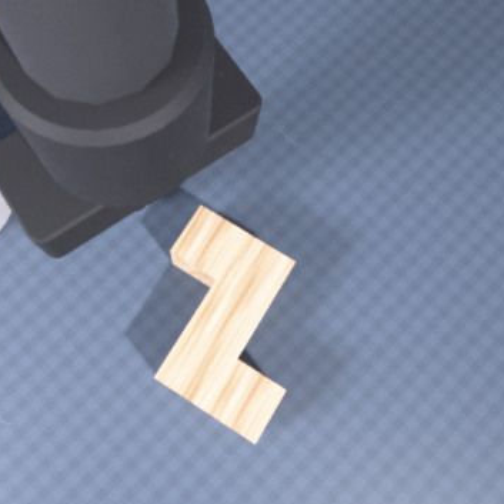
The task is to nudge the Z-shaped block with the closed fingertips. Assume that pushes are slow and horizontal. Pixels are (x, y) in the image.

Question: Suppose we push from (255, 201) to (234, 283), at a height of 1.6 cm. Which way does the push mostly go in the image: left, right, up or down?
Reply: down

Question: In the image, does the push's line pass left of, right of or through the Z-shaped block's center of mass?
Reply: Through it

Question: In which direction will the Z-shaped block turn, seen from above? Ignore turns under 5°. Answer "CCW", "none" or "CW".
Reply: none
